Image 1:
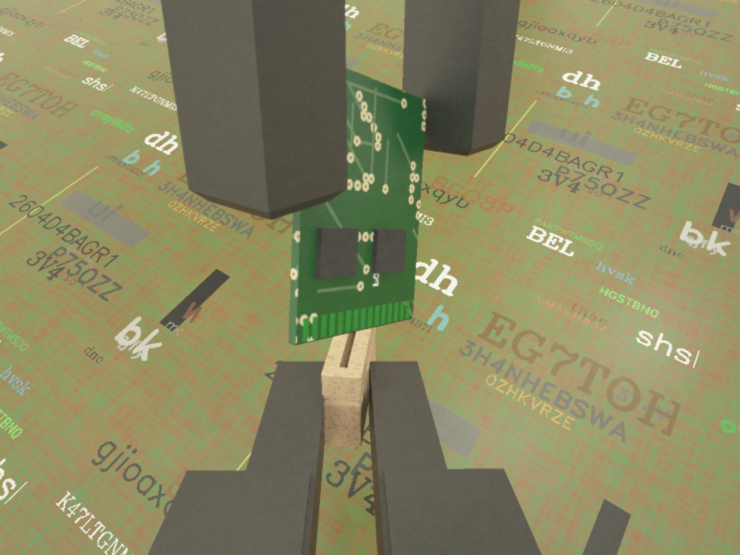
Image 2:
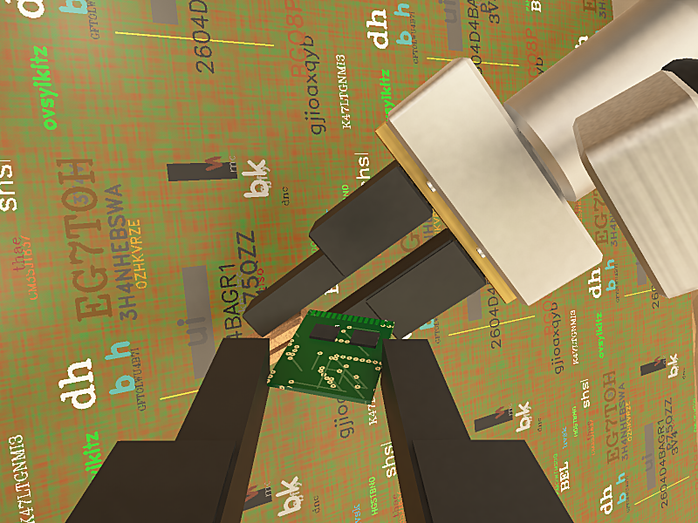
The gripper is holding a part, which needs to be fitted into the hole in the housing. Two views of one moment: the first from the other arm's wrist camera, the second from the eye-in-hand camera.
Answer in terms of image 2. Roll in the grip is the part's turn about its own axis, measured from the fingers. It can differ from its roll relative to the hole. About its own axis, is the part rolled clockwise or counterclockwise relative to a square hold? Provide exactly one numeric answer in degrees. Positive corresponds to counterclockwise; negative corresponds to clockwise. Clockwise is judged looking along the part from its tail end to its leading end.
1.3
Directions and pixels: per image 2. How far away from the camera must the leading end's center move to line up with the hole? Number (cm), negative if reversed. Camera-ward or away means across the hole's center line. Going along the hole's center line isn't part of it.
3.49
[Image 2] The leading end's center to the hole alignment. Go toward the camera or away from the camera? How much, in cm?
Away, 3.49 cm
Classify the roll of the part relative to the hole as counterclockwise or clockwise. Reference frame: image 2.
Clockwise
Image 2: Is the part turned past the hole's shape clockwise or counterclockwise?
clockwise
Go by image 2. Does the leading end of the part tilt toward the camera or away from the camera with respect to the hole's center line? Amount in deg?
Toward, 10.9°
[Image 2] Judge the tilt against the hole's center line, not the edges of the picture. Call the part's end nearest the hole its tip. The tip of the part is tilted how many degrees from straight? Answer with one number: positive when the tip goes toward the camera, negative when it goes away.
+10.9°
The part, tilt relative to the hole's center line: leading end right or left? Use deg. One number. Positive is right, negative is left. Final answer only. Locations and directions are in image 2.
14.9
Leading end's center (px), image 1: x=359, y=329
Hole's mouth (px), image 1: x=351, y=334
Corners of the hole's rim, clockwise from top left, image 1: x=355, y=307, x=362, y=307, x=347, y=367, x=339, y=367
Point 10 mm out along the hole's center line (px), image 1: x=351, y=303
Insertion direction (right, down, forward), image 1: [-0.01, 0.91, 0.42]
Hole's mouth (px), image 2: x=267, y=354
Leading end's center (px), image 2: x=351, y=316
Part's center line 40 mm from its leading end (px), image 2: x=319, y=388
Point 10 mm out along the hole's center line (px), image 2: x=264, y=366
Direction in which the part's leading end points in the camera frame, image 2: [0.24, -0.43, 0.87]
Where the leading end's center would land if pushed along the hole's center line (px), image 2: x=348, y=288
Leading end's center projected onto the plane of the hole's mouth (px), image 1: x=359, y=458
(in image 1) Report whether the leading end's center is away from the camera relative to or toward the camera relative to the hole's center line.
Toward
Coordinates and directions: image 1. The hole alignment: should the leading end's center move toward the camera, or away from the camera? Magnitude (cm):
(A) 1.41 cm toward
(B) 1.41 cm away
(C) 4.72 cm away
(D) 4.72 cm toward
C
